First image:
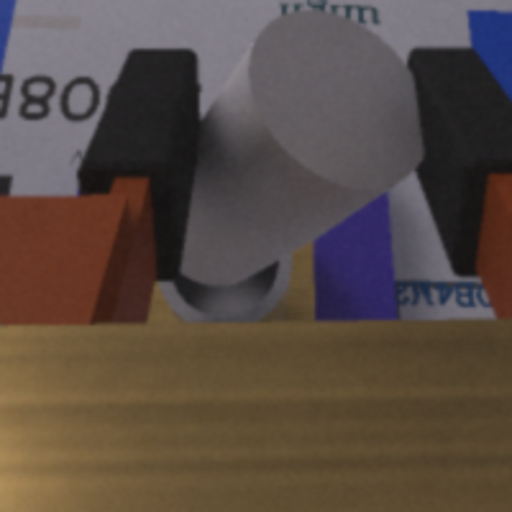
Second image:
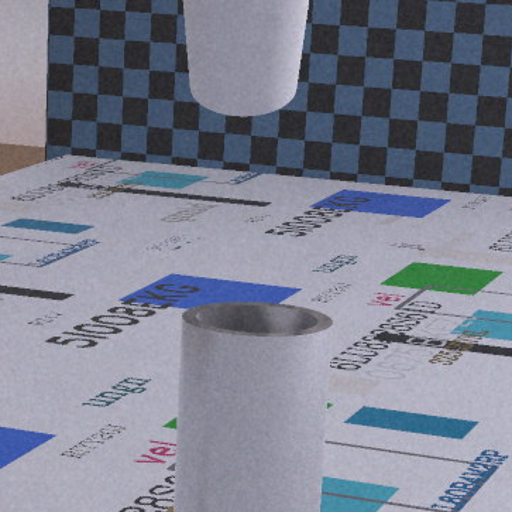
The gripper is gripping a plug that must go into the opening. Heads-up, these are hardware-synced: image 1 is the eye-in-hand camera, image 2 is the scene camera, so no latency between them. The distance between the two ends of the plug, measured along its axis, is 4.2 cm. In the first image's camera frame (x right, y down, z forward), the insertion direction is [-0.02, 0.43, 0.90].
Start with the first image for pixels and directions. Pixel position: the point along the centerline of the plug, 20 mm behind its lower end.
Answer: (264, 172)
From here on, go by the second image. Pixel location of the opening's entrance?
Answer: (257, 318)
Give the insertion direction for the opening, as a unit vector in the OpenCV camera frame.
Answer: [-0.02, 0.94, 0.33]
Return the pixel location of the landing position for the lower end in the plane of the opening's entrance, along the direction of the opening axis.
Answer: (231, 316)
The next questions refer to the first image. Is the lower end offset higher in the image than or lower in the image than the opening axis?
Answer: lower
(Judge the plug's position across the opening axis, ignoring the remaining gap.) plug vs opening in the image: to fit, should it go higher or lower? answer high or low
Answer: high
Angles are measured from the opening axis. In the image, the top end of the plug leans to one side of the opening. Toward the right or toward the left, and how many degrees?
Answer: Toward the right, 25°
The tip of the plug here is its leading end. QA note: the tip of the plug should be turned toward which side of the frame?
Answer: Right
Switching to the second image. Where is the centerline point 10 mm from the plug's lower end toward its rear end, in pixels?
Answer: (244, 40)
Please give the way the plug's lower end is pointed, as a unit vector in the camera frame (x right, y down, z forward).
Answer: [0.04, 0.71, 0.70]
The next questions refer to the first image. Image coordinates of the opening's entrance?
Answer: (224, 261)
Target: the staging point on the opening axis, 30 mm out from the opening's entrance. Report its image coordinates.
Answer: (216, 220)
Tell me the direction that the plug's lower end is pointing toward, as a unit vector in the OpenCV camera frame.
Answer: [-0.44, 0.49, 0.75]
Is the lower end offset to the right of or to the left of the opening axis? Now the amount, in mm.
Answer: right, 0.4 mm
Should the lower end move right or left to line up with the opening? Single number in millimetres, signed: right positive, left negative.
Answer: -0.4
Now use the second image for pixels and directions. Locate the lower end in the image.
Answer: (243, 86)
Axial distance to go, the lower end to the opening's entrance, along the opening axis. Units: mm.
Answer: 44.3 mm
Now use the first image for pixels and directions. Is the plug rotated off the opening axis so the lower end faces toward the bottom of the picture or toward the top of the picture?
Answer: down
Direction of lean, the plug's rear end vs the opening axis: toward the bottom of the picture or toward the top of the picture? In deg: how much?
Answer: up, 7°
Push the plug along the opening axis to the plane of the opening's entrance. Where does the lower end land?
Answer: (225, 284)
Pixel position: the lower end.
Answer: (212, 225)
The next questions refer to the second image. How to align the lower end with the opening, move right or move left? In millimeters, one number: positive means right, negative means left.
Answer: 5.0
